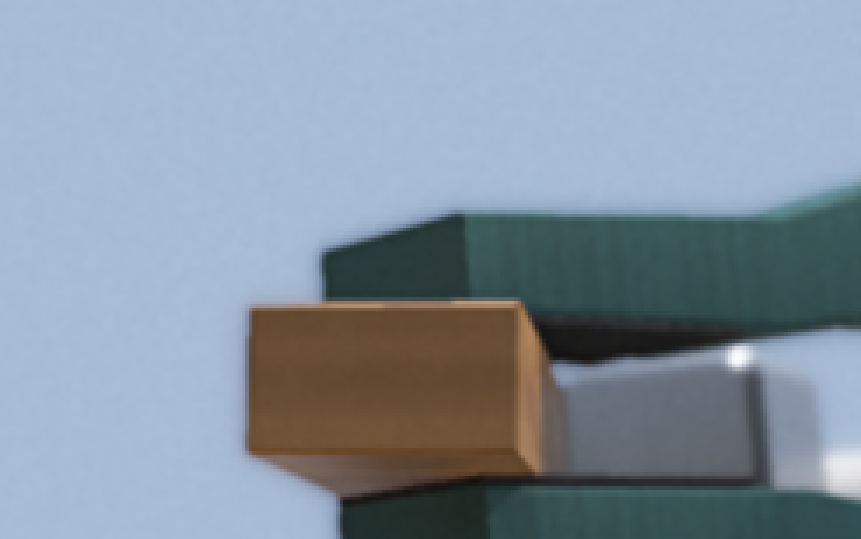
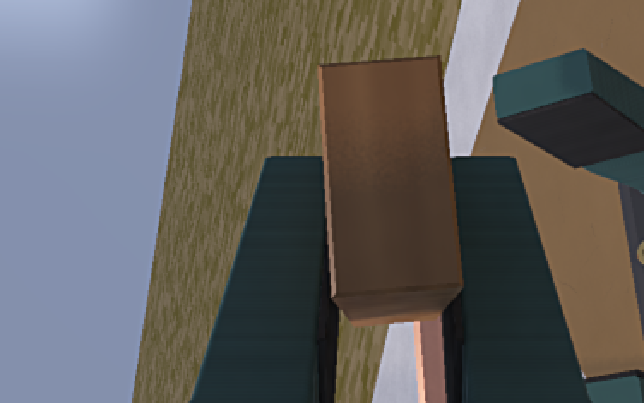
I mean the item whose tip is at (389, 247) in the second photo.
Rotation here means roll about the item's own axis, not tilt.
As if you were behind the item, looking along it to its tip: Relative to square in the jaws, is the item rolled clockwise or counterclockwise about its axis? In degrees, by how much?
Counterclockwise, 5 degrees
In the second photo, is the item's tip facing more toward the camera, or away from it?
Away
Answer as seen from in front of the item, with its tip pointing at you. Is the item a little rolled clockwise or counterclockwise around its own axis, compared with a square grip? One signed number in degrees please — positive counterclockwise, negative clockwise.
-5
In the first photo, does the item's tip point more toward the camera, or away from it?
Toward
